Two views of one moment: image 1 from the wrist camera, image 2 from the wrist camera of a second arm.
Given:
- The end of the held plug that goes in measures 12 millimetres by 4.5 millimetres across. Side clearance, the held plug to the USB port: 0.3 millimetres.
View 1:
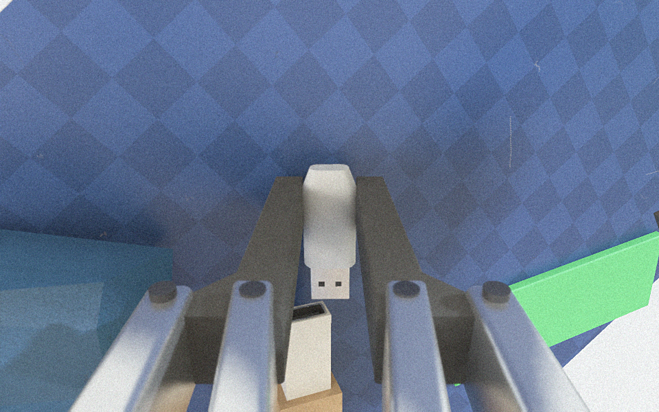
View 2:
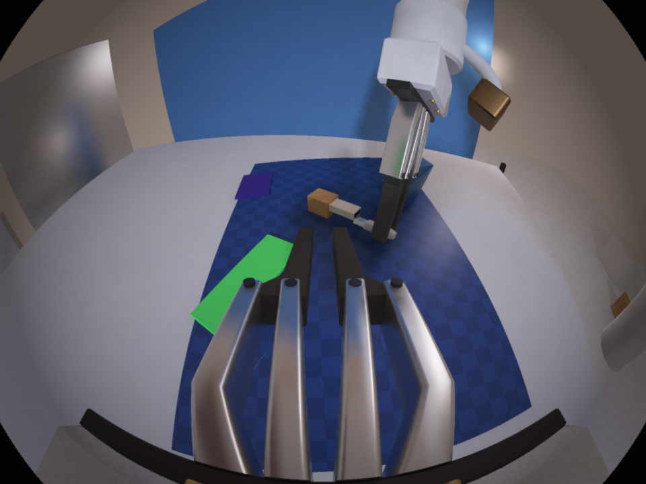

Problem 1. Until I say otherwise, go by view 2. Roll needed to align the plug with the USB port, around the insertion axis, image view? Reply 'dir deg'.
ccw 20

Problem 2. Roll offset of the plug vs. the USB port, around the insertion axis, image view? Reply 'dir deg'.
cw 20

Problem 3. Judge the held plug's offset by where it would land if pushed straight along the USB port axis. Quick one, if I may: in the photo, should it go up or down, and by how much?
Up, 6 mm

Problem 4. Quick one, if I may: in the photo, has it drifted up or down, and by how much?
Down, 6 mm

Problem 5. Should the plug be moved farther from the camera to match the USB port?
Yes

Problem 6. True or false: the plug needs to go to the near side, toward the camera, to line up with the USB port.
False

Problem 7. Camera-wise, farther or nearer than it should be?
Nearer
